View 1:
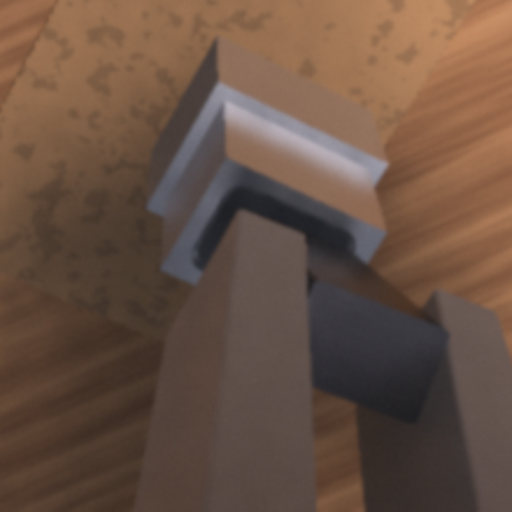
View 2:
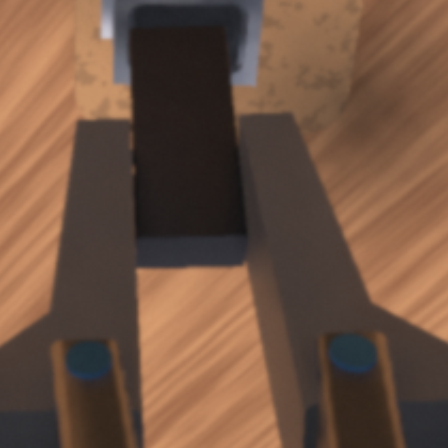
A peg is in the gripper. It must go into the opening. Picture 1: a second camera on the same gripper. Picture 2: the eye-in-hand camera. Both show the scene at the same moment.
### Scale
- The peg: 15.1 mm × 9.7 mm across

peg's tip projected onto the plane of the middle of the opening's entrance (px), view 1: (285, 257)
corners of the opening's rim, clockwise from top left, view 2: (133, 7), (243, 8), (238, 70), (132, 69)
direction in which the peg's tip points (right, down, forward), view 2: [0.00, -0.77, 0.64]
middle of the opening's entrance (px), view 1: (273, 251)
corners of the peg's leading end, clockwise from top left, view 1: (247, 208), (353, 250), (324, 322), (216, 280)
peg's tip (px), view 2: (176, 44)
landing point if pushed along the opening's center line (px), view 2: (176, 38)
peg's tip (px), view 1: (285, 265)
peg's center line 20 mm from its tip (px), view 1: (326, 309)
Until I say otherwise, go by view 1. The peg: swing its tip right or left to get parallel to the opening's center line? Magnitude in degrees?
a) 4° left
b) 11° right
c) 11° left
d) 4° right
b
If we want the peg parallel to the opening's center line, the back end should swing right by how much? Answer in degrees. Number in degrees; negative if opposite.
-11
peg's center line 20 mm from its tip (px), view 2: (184, 155)
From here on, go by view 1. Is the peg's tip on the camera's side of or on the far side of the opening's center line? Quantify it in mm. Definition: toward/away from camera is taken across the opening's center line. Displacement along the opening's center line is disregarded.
1.1 mm to the far side
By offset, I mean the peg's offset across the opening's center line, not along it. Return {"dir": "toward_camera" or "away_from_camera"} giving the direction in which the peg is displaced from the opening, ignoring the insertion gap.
{"dir": "away_from_camera"}
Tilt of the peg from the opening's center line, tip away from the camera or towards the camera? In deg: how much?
17° away
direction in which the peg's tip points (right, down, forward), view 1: [-0.21, 0.02, 0.98]
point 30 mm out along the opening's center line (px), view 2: (202, 160)
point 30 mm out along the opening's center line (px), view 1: (290, 407)
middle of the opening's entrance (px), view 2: (186, 39)
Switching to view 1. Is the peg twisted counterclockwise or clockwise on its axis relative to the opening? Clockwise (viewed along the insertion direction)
counterclockwise
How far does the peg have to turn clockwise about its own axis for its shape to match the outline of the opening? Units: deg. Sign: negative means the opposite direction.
3
